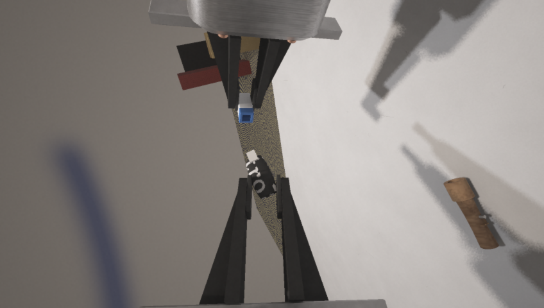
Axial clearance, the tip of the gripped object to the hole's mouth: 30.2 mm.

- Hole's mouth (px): [246, 118]
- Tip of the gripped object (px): [251, 153]
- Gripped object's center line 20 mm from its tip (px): [261, 178]
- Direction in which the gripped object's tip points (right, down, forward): [-0.38, -0.76, 0.53]
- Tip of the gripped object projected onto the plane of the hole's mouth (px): [245, 121]
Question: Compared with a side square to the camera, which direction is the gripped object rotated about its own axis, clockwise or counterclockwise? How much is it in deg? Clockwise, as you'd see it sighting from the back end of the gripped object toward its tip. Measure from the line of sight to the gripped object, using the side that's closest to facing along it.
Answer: Unclear from this view: somewhere between 17.0° clockwise and 25.0° counterclockwise. A closer look or another angle would help.
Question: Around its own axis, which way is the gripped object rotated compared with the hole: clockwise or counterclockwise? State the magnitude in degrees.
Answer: Unclear from this view: probably between 10.0° clockwise and 32.0° counterclockwise. A closer look or another angle would help.
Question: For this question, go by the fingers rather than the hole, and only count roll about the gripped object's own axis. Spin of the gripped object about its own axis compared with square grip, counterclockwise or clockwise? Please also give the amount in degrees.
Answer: Hard to tell from this view: probably between 14.0° clockwise and 28.0° counterclockwise. A closer look or another angle would help.
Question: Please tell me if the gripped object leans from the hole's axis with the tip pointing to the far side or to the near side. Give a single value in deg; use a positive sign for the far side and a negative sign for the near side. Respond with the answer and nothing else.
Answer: -2.8
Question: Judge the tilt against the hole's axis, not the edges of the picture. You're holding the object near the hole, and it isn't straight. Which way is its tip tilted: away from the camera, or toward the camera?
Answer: toward
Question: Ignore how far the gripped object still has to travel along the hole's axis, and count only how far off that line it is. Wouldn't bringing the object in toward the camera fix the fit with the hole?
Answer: Yes
